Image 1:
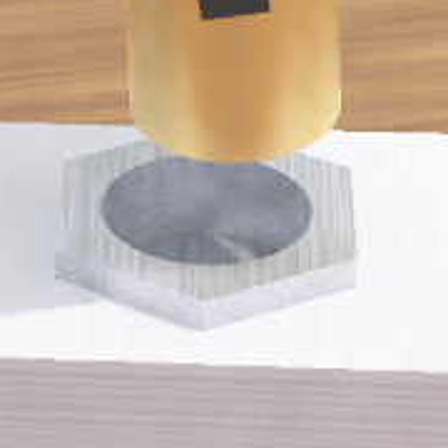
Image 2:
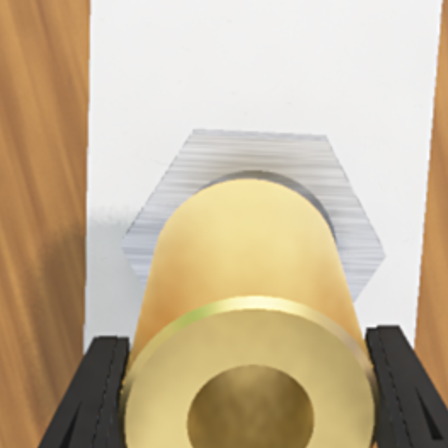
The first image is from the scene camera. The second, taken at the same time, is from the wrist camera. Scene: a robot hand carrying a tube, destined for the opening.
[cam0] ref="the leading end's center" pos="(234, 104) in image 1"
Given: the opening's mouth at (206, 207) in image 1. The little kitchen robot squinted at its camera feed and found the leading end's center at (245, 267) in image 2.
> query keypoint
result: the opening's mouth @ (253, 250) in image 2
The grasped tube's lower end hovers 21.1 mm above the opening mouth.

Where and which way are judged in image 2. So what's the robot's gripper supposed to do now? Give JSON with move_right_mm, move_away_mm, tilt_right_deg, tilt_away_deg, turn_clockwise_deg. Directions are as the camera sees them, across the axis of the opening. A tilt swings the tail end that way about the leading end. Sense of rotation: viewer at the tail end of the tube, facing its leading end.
{"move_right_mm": 1.4, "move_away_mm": 4.9, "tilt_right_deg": -3, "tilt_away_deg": -2, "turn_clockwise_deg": 0}
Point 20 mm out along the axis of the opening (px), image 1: (207, 112)
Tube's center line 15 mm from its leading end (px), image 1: (232, 33)
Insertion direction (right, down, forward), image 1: [0.03, 0.91, 0.41]
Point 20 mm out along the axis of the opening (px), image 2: (251, 288)
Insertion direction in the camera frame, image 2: [-0.03, -0.14, 0.99]
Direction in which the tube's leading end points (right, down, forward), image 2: [-0.07, -0.18, 0.98]
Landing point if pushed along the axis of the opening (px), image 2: (249, 230)
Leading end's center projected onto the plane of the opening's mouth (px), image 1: (233, 204)
